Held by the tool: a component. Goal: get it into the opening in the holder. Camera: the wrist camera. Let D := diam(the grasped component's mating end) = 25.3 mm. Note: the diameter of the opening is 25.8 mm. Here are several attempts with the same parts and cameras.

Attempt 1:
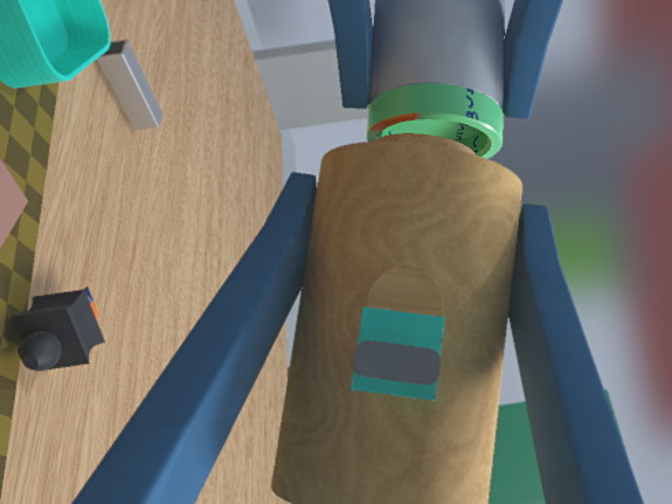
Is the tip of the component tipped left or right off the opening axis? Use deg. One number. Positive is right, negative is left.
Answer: 5

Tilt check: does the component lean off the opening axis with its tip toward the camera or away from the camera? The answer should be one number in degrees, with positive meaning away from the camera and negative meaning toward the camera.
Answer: -2

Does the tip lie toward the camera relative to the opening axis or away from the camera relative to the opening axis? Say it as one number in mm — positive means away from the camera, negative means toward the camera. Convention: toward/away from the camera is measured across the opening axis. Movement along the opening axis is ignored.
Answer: -6.0

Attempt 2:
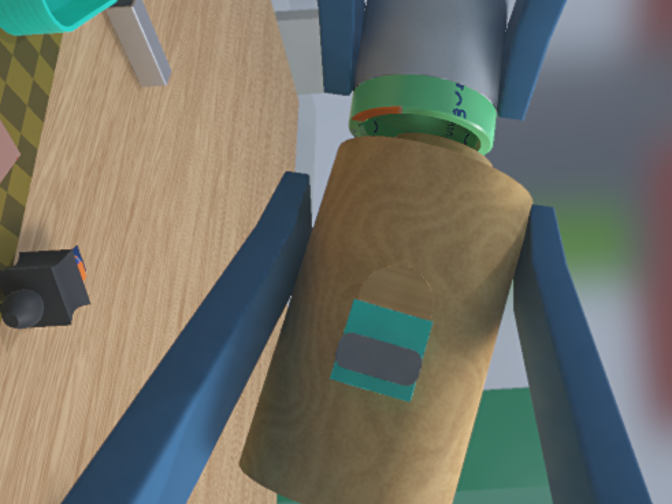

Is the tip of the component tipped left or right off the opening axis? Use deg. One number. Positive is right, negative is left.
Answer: 9

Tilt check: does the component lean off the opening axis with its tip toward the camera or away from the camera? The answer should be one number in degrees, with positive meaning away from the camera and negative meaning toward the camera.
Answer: 0

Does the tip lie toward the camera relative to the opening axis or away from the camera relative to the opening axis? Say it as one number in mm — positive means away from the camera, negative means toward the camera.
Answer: 3.7

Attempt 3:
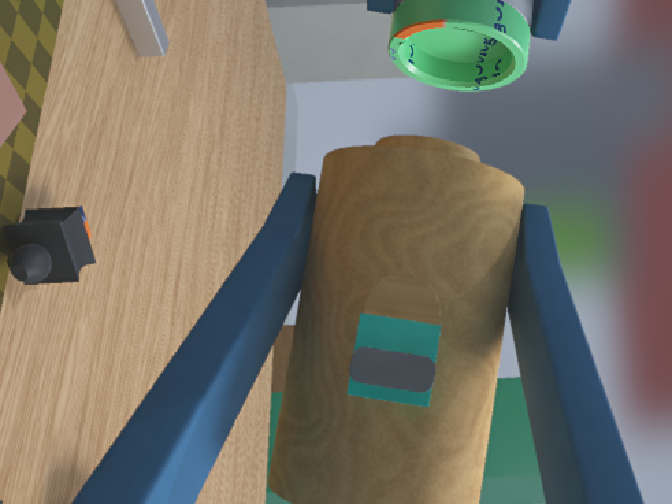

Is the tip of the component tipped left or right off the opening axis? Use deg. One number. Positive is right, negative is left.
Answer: 2

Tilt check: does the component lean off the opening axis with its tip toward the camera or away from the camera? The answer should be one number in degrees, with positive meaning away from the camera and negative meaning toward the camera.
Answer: -3

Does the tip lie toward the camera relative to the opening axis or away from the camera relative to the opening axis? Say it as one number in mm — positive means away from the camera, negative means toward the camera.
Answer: -0.2

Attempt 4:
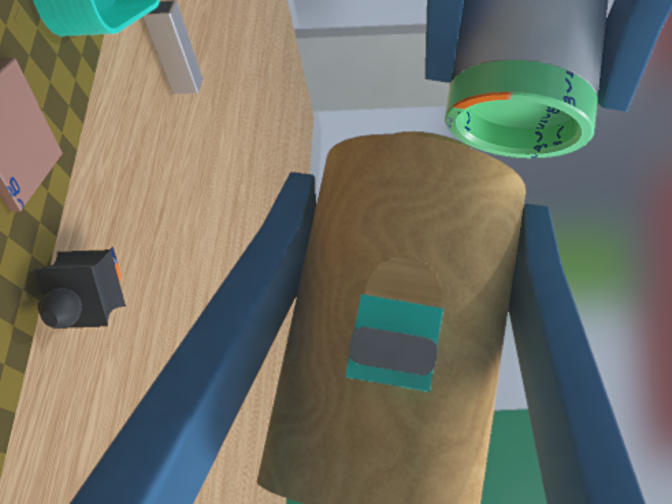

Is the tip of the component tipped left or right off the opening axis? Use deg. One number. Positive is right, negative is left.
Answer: 1

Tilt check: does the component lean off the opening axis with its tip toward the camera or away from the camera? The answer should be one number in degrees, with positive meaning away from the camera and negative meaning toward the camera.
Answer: 2

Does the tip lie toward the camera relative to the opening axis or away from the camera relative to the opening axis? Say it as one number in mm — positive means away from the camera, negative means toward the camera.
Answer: 7.3

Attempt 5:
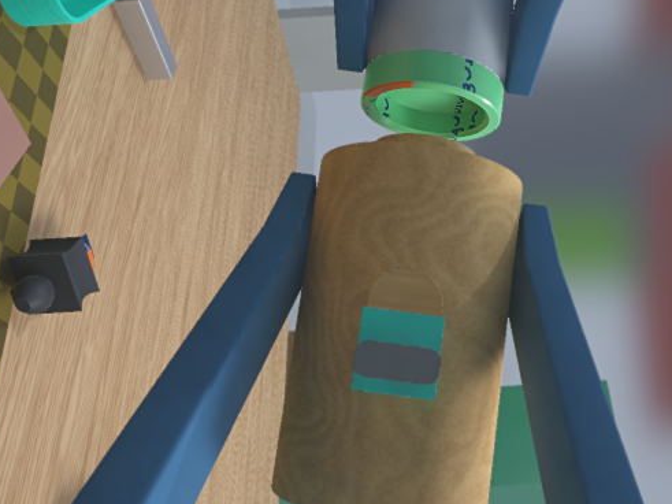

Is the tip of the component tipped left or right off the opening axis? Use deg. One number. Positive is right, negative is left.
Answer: 0

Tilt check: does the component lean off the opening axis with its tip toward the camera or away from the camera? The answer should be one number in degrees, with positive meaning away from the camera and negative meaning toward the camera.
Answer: 0

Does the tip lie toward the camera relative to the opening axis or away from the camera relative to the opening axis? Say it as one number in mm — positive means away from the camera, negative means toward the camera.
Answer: 0.0

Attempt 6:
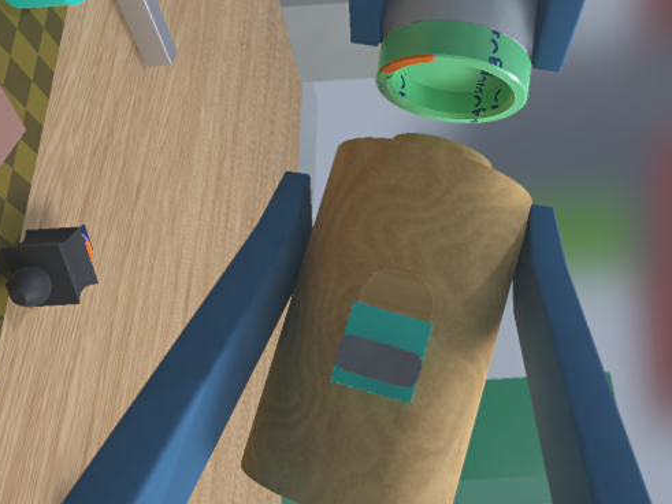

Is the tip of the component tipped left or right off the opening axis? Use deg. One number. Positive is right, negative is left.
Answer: 8

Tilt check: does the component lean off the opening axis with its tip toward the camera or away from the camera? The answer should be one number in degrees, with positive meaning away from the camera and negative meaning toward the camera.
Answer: 0

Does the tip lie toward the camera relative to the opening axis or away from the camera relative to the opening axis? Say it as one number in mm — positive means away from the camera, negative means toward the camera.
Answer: 10.9

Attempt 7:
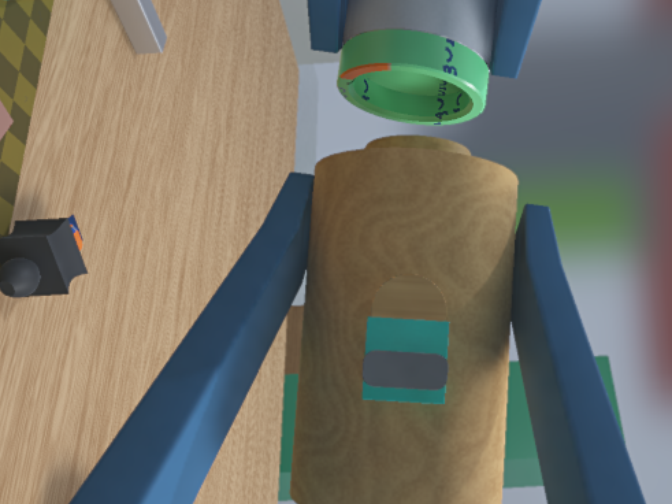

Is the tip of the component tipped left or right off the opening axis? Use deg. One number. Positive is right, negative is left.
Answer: -4

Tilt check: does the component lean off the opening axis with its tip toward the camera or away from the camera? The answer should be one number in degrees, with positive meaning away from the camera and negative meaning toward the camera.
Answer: 0

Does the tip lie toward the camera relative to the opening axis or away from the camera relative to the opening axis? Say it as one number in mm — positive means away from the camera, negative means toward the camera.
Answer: 7.0

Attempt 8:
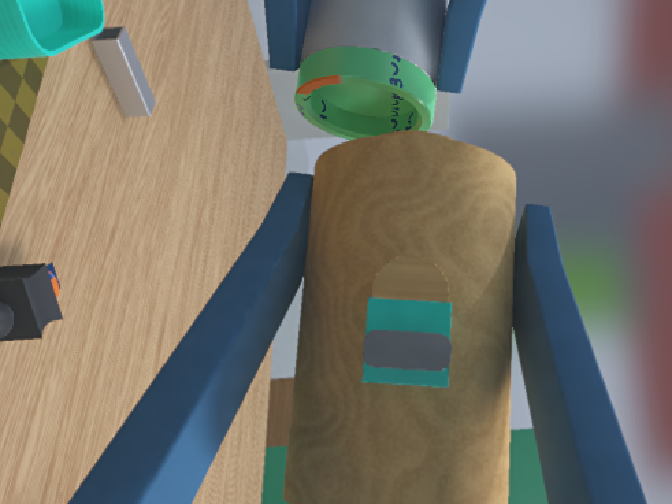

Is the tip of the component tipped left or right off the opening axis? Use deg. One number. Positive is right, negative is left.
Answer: -4
